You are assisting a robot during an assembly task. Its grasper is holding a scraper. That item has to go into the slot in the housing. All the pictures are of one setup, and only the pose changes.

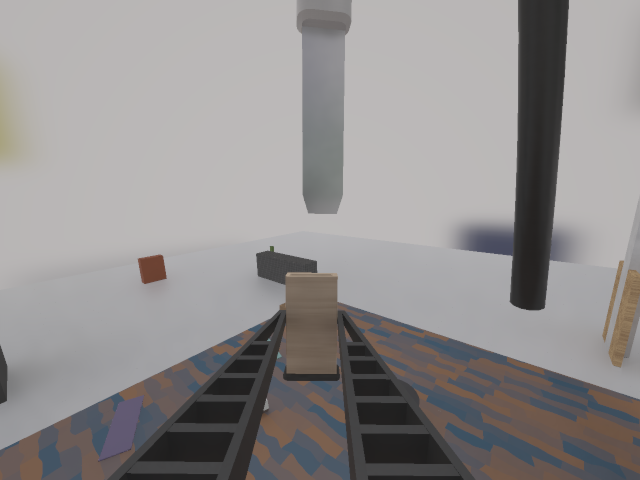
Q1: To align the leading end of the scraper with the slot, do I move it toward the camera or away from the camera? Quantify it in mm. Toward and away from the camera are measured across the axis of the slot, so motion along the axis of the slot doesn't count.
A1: 0.7 mm away

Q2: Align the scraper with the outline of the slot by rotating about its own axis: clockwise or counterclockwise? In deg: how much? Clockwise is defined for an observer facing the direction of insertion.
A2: 8 degrees clockwise
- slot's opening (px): [311, 274]
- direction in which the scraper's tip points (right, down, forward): [-0.01, 0.99, 0.11]
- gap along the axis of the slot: 27.3 mm

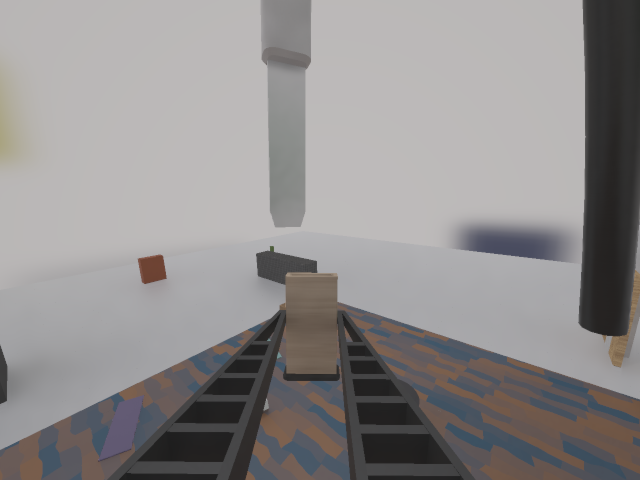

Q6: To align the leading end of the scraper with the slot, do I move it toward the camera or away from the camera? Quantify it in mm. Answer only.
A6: 13.1 mm toward

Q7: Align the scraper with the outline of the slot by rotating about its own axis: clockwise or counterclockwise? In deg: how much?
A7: 22 degrees clockwise
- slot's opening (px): [311, 274]
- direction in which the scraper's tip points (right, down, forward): [-0.01, 0.99, 0.11]
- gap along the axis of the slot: 20.9 mm

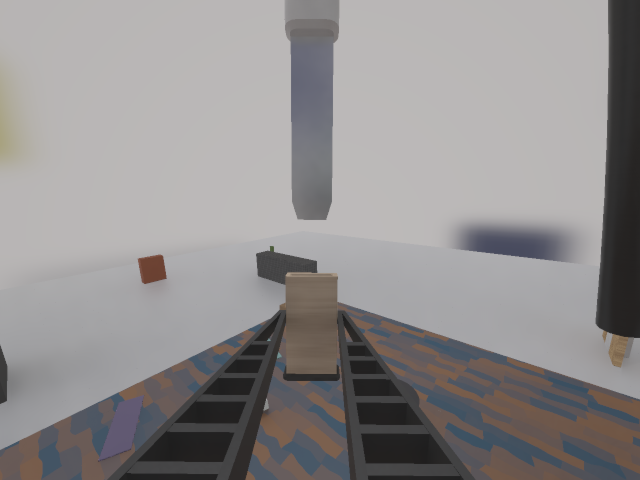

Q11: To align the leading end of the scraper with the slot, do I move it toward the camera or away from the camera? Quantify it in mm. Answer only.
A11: 0.0 mm

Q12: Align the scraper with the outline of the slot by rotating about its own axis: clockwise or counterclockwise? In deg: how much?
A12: 0 degrees
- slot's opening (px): [311, 274]
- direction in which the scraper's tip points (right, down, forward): [-0.01, 0.99, 0.11]
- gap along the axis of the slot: 24.7 mm

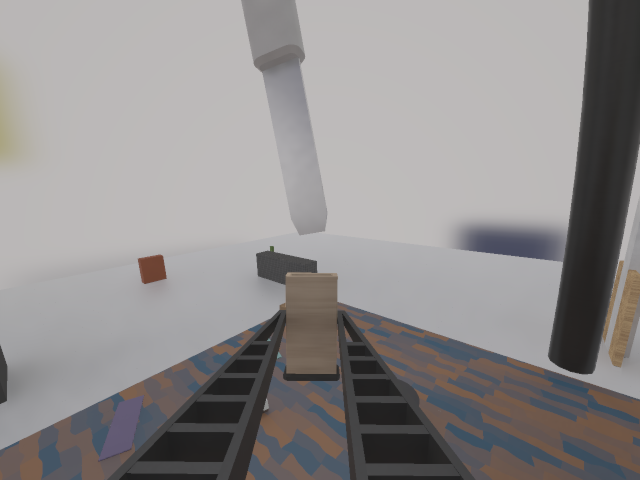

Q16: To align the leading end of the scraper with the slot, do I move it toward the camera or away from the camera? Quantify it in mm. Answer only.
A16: 5.2 mm toward

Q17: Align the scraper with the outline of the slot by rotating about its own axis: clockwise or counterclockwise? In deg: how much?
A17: 17 degrees counterclockwise
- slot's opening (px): [311, 274]
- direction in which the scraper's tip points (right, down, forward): [0.18, 0.98, 0.11]
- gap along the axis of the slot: 18.4 mm

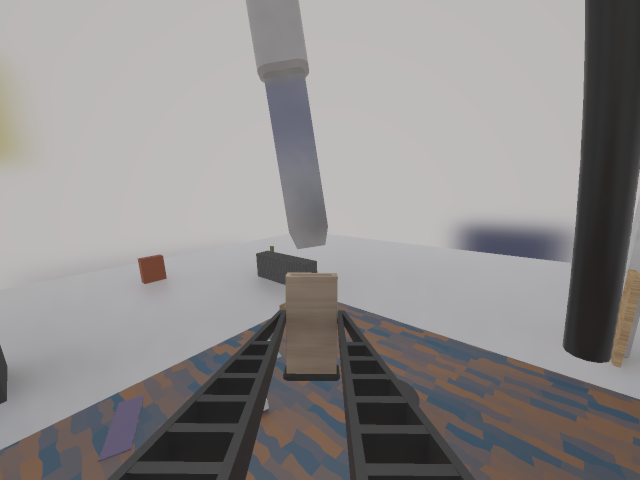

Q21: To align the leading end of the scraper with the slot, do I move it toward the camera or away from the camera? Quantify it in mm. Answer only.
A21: 0.1 mm away

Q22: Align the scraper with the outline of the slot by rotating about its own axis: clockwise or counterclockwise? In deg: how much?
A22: 0 degrees
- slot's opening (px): [311, 274]
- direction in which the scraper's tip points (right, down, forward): [0.15, 0.99, 0.06]
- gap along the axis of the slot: 12.5 mm
